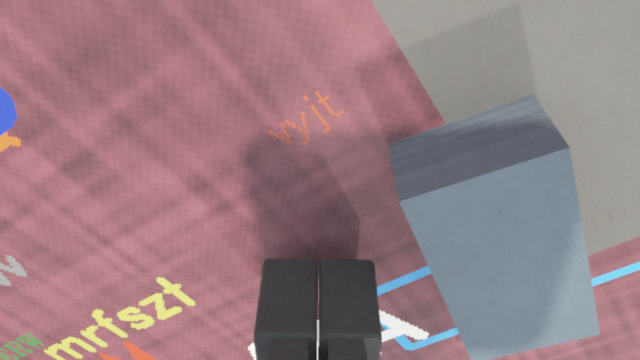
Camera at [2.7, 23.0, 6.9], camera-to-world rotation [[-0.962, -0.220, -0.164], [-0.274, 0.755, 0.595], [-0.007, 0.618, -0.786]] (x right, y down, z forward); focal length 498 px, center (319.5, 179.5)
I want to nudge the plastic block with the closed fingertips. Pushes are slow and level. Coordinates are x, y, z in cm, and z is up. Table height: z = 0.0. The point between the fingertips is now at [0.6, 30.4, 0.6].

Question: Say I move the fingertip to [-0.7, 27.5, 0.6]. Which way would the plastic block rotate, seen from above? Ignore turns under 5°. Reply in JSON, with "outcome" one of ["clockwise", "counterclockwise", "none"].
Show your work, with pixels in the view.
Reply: The push goes from [318, 287] to [440, 194].
In the view, it goes mostly right.
The center of mass is at [499, 243]. Projected to the push's height, it's at [496, 236].
The push's line passes above the center of mass.
Pushing right, above the center of mass, turns it clockwise.
Answer: {"outcome": "clockwise"}

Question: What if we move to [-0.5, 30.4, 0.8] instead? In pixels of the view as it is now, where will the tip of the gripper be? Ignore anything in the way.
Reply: [374, 305]

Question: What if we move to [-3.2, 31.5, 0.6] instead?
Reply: [473, 352]
